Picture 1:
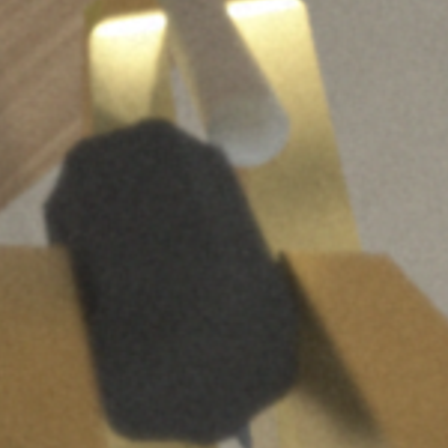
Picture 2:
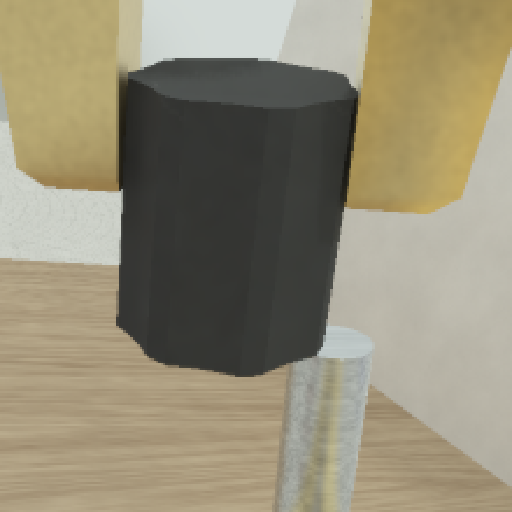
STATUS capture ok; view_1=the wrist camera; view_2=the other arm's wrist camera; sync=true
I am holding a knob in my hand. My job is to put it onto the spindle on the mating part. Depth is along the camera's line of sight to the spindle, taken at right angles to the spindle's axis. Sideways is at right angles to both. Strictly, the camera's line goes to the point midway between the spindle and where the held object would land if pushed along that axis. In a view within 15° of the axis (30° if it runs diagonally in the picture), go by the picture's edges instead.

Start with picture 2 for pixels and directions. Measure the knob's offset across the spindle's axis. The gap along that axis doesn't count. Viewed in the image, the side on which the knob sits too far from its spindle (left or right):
Left
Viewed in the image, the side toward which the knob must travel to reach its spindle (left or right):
Right
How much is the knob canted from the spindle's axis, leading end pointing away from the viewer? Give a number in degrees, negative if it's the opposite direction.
2
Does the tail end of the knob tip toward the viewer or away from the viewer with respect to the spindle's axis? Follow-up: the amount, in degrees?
2° toward
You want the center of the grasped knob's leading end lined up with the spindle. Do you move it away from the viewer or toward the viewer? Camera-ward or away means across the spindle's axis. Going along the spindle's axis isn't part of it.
Away
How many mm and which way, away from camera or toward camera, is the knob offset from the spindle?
5 mm toward the camera.
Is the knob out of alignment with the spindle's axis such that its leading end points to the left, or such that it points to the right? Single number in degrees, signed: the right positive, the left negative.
-1
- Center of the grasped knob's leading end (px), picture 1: (140, 201)
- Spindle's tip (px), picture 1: (248, 130)
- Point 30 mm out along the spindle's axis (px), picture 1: (376, 400)
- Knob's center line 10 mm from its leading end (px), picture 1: (165, 283)
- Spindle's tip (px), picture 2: (331, 341)
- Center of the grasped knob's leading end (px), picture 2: (219, 329)
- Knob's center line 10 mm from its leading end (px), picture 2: (232, 194)
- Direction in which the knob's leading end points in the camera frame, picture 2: [-0.03, 0.89, 0.46]
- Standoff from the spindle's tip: 2 mm
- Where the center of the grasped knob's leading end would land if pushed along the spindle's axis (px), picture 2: (217, 358)
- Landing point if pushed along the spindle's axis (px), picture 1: (135, 185)
